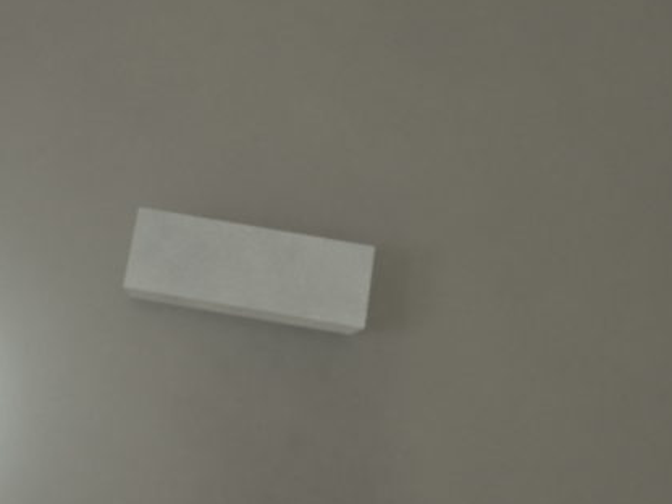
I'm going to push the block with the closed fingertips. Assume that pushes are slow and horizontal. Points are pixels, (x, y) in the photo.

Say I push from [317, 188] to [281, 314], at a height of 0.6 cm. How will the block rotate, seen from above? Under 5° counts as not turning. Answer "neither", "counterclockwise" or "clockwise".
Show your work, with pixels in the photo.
In the photo, it goes mostly down.
The center of mass is at [247, 272].
The push's line passes right of the center of mass.
Pushing down, right of the center of mass, turns it clockwise.
Answer: clockwise
